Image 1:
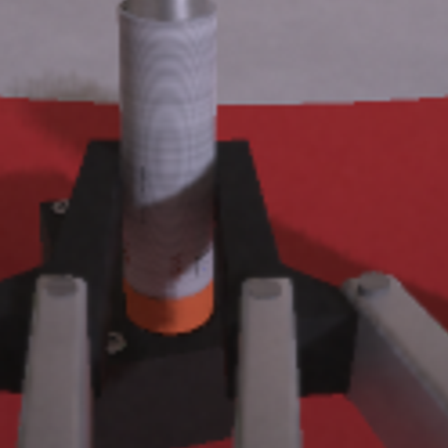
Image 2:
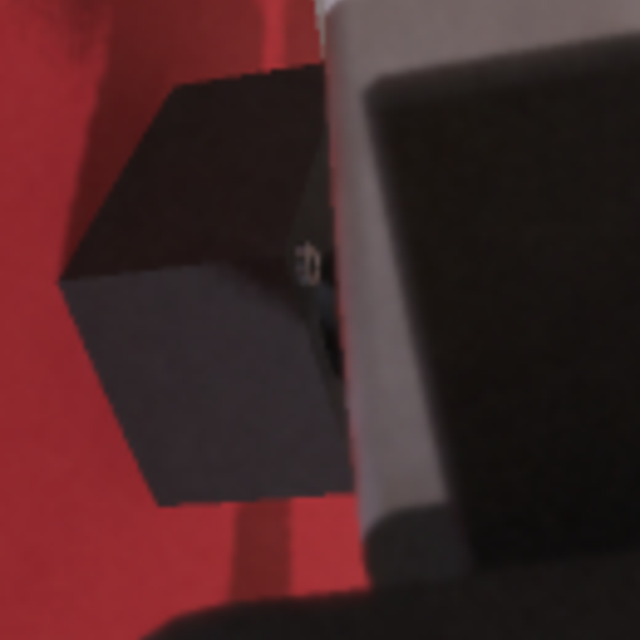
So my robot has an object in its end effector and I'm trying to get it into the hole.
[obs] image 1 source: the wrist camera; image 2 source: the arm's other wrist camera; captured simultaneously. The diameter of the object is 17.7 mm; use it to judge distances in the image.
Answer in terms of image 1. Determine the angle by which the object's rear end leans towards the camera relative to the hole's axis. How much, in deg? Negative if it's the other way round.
-3
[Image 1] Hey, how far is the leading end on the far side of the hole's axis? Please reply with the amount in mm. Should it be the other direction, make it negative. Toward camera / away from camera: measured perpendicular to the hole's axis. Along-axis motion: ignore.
-5.0
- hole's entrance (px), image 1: [171, 306]
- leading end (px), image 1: [169, 310]
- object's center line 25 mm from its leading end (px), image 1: [168, 216]
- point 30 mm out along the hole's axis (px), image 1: [175, 198]
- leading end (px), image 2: [350, 320]
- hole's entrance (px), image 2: [337, 314]
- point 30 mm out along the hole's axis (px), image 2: [537, 291]
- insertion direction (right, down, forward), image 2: [-0.99, 0.12, 0.06]
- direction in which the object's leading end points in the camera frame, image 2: [-0.99, 0.16, 0.02]
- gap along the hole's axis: 3.2 mm
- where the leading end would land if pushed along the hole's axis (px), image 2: [329, 322]
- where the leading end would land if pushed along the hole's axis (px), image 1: [168, 321]
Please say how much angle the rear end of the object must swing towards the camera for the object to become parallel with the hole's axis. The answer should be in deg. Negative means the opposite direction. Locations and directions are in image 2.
2
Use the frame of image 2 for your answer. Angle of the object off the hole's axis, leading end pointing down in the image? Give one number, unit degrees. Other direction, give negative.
3
